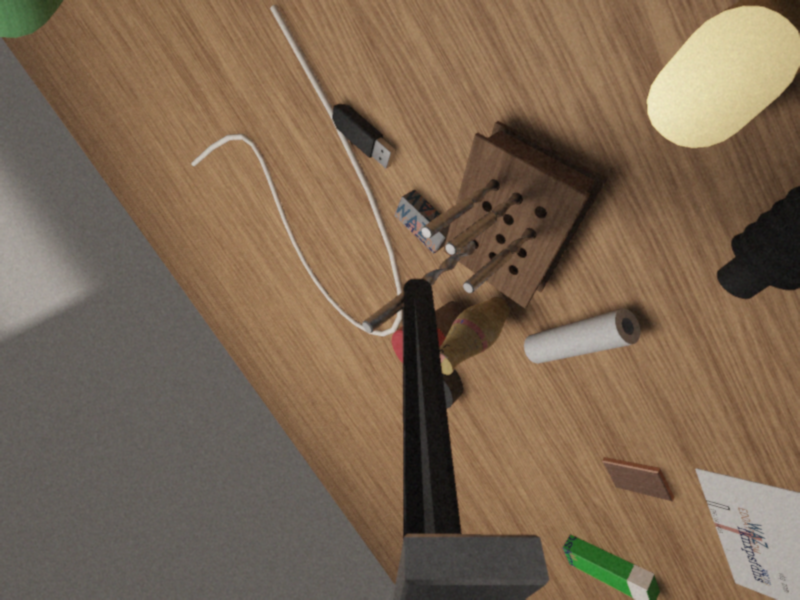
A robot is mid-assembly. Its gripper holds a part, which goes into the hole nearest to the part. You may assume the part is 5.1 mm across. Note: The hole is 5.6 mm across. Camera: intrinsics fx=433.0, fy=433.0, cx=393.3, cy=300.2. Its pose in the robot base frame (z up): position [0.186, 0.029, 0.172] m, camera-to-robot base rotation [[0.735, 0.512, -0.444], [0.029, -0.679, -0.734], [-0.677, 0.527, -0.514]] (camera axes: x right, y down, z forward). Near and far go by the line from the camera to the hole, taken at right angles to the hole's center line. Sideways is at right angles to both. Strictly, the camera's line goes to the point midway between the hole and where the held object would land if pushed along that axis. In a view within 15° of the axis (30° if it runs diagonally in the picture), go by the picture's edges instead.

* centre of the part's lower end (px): (472, 246)
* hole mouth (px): (508, 219)
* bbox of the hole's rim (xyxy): [502, 213, 513, 225]
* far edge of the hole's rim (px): (504, 222)
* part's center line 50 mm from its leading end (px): (390, 309)
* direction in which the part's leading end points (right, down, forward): [0.68, -0.52, 0.52]
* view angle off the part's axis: 46.2°
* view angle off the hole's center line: 41.1°
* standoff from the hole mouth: 26.1 mm
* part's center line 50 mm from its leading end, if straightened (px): (391, 310)
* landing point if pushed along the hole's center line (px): (506, 219)
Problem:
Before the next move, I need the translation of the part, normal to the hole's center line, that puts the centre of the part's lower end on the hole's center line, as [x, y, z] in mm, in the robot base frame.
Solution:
[0.8, 0.2, 0.0]
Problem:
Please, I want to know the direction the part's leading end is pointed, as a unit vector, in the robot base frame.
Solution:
[0.01, -0.01, -1.00]
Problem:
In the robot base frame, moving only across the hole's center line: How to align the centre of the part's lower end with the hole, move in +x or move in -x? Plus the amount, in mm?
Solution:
+x, 0.8 mm
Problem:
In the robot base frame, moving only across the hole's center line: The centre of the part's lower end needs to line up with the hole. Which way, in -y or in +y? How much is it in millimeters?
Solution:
+y, 0.2 mm
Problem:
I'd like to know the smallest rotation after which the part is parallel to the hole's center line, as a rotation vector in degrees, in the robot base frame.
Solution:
[1, 0, 0]
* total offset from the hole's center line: 0.8 mm
